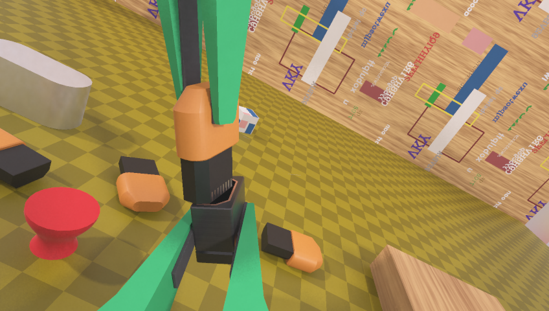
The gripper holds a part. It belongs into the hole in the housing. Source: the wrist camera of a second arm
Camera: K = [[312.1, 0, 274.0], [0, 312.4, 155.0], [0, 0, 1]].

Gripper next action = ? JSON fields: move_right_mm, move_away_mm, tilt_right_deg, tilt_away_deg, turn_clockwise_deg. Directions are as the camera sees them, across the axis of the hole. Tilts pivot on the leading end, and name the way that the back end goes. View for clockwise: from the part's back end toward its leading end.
{"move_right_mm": 2.9, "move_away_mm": 2.1, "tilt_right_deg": -2, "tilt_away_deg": 1, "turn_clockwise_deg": -21}
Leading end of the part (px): (211, 191)
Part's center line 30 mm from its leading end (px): (208, 110)
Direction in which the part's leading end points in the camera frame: [-0.04, 0.92, 0.39]
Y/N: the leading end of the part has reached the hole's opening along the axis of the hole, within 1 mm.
Yes
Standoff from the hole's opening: 1 mm
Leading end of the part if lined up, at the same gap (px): (219, 188)
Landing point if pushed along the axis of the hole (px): (211, 193)
